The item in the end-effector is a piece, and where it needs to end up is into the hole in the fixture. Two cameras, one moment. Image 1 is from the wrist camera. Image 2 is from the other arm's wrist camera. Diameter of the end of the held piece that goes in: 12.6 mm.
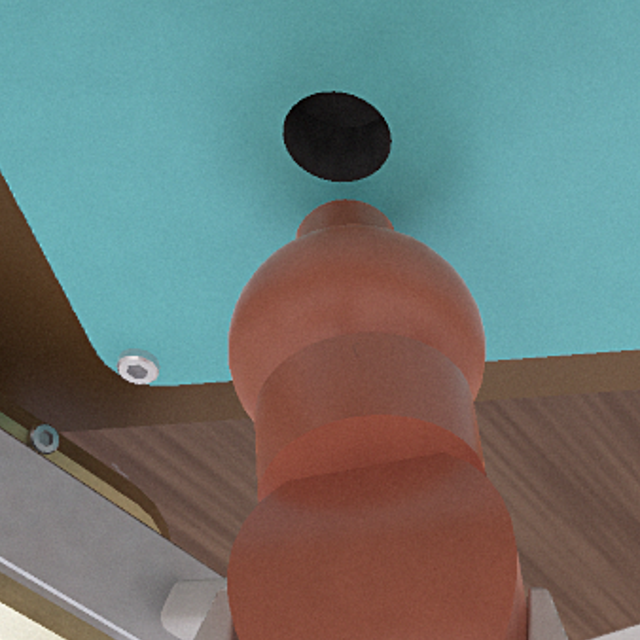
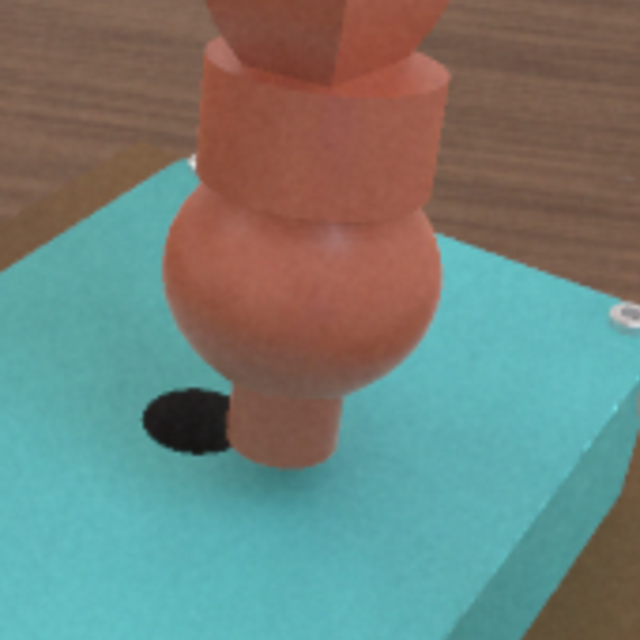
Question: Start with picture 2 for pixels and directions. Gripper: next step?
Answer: Swing the piece's tail end 9.0 deg toward the viewer, pivoting on its tip. Shift the piece 10.0 mm to the left and 7.3 mm away from the viewer. Then slide it straight in.
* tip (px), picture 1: (345, 240)
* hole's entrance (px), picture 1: (337, 138)
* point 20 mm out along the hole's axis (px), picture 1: (325, 257)
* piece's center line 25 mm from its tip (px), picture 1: (361, 378)
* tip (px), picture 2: (281, 441)
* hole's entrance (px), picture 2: (196, 420)
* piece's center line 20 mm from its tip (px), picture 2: (301, 278)
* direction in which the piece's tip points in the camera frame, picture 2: [-0.10, 0.88, 0.47]
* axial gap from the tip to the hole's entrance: 3.6 mm
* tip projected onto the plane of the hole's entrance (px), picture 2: (279, 466)
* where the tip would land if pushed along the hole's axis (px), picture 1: (347, 220)
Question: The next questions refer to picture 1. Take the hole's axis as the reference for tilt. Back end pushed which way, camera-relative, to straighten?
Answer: Away from the camera.
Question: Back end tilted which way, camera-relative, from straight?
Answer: Toward the camera.
